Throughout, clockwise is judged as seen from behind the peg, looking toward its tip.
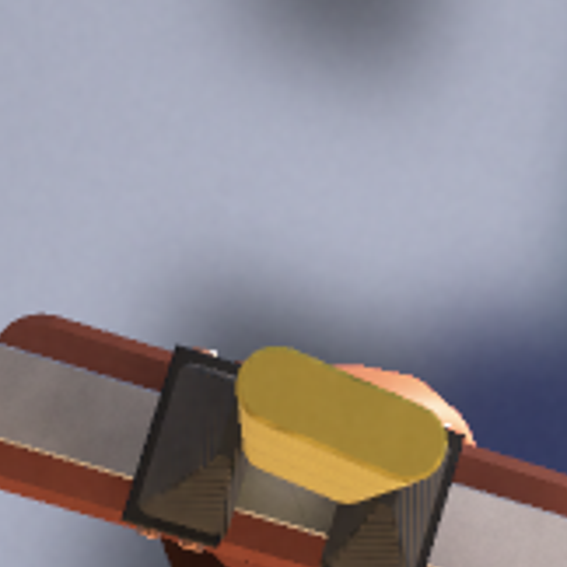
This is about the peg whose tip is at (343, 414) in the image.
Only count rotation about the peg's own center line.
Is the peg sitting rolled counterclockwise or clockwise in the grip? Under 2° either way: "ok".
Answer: Counterclockwise
